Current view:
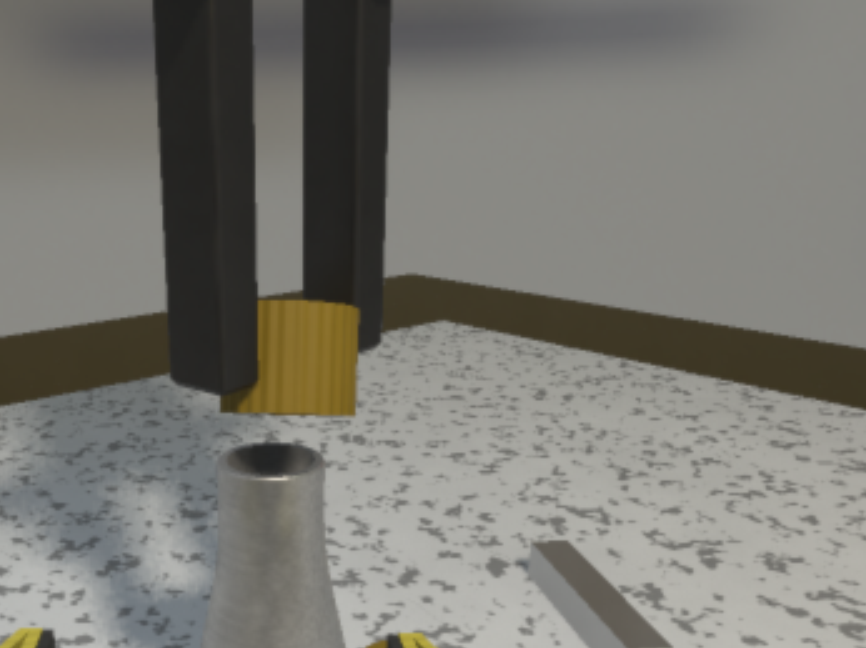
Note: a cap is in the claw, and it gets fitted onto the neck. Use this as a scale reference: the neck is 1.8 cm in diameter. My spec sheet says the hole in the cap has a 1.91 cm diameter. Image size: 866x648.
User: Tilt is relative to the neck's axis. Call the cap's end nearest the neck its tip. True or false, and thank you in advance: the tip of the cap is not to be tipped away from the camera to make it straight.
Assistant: False
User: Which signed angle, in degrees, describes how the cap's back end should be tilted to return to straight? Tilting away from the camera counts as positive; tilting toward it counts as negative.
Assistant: -18°
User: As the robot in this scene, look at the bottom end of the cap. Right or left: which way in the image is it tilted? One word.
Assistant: left
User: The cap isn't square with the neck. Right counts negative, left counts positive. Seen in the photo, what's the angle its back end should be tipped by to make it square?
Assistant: 2°
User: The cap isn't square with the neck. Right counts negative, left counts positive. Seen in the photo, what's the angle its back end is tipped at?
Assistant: -2°
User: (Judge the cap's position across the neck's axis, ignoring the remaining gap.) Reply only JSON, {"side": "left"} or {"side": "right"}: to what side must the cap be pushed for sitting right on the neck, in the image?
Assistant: {"side": "left"}
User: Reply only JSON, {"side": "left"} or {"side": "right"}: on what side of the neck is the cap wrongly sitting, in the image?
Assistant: {"side": "right"}
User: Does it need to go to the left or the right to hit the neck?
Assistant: left
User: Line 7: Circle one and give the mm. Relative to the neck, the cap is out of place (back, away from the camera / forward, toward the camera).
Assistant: Back, away from the camera, 3.6 mm
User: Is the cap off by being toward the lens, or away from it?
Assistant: Away from the lens, 3.6 mm.
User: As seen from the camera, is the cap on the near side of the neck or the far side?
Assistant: far
